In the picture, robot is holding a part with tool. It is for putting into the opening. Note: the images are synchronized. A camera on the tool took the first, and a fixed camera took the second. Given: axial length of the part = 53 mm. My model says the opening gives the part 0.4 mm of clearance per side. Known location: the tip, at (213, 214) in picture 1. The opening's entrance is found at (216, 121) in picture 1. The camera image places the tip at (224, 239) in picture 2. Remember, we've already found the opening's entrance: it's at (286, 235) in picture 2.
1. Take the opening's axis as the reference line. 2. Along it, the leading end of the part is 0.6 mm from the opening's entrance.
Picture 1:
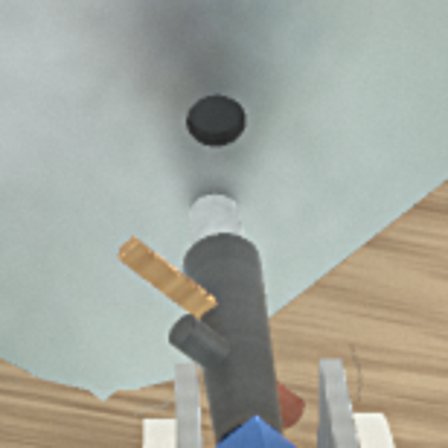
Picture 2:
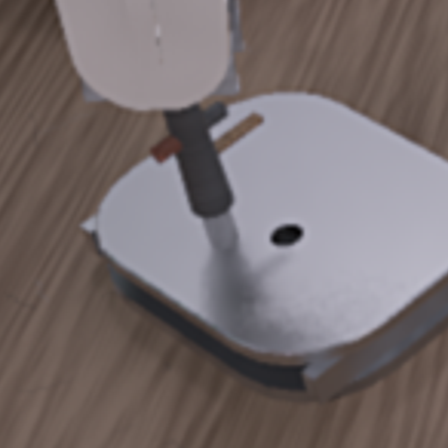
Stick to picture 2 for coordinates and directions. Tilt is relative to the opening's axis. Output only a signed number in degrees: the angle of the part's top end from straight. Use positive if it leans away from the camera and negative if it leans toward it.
-3

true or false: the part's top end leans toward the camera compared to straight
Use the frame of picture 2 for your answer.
true
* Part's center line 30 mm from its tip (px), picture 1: (244, 408)
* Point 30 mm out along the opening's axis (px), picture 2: (249, 101)
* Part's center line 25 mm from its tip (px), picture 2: (189, 133)
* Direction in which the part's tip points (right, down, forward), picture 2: [0.09, 0.74, 0.66]
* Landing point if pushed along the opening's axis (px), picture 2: (225, 241)
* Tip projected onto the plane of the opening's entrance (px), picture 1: (213, 211)

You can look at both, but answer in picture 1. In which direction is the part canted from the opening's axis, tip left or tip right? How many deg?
Left, 3°
